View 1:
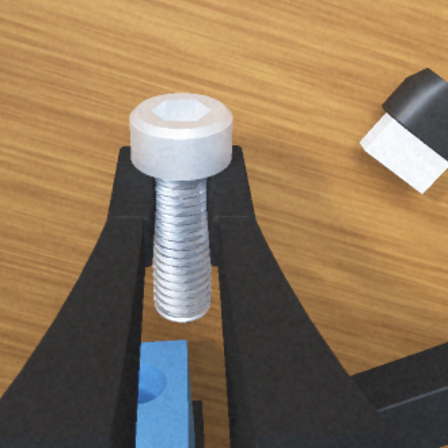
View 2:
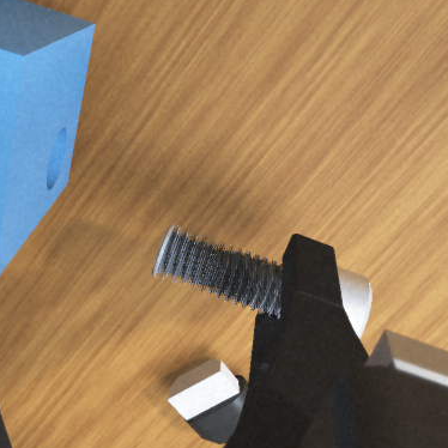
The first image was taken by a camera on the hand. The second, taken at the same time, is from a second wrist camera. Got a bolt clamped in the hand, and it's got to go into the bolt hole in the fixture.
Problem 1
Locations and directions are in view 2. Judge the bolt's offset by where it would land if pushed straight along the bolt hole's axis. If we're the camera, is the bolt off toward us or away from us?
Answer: away from us

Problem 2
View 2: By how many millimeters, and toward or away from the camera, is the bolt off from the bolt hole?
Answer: 1 mm away from the camera.

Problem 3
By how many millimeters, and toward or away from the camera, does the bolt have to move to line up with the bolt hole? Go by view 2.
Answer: 1 mm toward the camera.

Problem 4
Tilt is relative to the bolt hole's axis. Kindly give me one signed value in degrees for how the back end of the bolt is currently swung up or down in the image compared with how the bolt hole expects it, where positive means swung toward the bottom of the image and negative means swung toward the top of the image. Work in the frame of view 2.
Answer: +6°

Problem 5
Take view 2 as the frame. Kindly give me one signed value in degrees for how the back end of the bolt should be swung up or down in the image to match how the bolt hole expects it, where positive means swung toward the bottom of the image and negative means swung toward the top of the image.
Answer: -6°

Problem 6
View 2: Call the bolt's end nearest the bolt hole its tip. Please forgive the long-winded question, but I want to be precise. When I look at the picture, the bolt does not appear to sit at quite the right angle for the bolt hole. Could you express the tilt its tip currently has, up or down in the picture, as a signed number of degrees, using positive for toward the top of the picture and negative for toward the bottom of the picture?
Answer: +6°

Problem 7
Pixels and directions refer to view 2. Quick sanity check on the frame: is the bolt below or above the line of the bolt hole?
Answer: Below

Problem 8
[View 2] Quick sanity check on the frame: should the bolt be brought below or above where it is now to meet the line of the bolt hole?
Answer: Above

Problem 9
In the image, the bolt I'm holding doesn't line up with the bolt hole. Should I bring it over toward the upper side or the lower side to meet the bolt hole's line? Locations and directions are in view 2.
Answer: upper

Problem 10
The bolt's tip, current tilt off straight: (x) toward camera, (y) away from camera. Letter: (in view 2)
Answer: y

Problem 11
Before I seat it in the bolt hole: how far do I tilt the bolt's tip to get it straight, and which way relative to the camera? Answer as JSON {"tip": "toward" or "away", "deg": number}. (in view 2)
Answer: {"tip": "toward", "deg": 3}
